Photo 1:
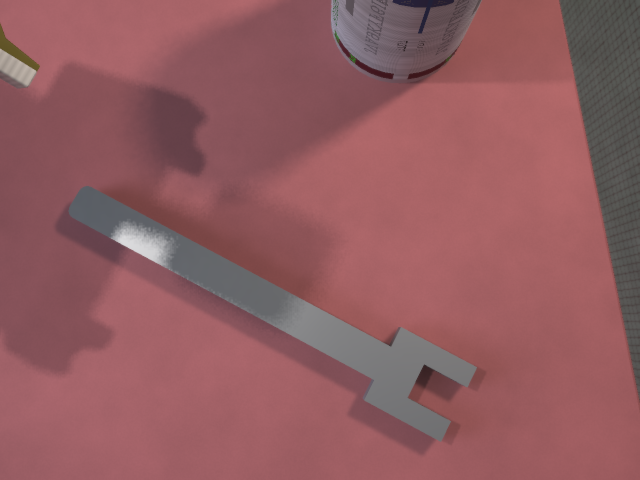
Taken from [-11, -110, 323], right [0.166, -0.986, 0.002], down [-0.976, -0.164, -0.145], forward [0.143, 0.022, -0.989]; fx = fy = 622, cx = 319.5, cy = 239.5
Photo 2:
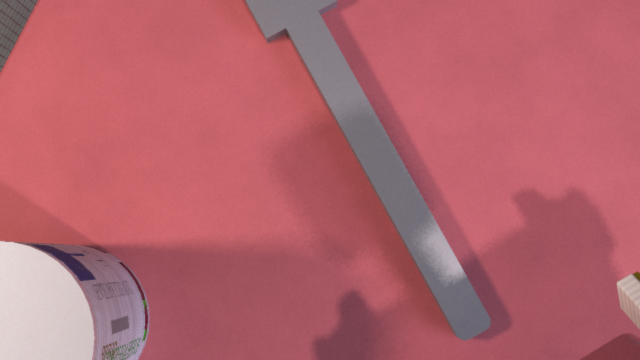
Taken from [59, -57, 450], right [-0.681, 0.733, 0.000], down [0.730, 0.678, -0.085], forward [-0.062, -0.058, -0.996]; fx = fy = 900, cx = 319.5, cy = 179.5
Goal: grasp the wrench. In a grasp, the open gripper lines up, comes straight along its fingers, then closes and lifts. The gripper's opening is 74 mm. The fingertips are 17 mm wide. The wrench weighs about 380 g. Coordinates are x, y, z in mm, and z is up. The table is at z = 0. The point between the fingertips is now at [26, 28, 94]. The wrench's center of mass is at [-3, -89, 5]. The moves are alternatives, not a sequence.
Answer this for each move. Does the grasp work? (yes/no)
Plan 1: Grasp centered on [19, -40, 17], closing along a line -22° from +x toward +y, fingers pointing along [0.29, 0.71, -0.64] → no
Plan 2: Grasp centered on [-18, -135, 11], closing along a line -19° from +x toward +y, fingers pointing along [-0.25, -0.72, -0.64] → yes
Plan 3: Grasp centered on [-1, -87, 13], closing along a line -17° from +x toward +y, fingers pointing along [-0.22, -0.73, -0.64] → yes
